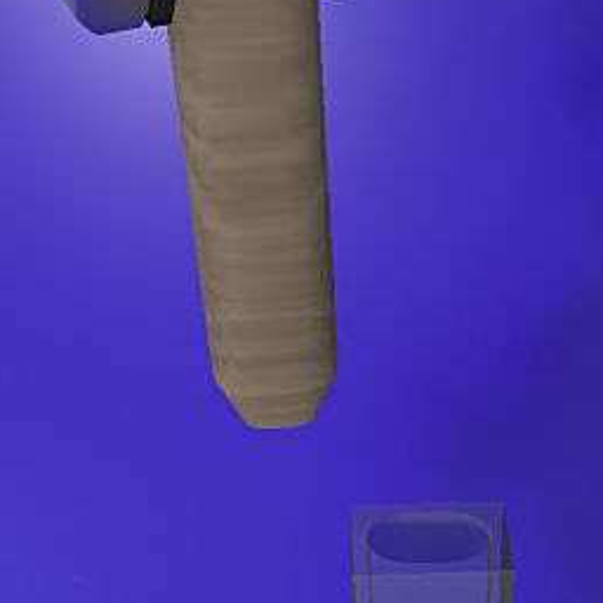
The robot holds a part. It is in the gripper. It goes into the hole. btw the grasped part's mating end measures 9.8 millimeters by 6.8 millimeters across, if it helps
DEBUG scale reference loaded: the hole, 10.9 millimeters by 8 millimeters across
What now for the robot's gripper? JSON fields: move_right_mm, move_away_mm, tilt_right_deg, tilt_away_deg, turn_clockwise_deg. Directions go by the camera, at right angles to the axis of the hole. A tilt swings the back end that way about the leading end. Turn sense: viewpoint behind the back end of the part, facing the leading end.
{"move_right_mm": 11.9, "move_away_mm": -0.5, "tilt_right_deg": 0, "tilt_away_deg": 1, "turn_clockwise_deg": 8}
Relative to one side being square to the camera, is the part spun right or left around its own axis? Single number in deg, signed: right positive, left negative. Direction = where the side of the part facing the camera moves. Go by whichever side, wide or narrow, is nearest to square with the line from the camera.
3
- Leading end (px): (280, 415)
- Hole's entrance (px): (429, 536)
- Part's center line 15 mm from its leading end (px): (262, 227)
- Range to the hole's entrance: 10.6 cm
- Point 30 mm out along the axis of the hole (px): (427, 178)
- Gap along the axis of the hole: 11.9 mm
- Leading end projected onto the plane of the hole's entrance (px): (292, 539)
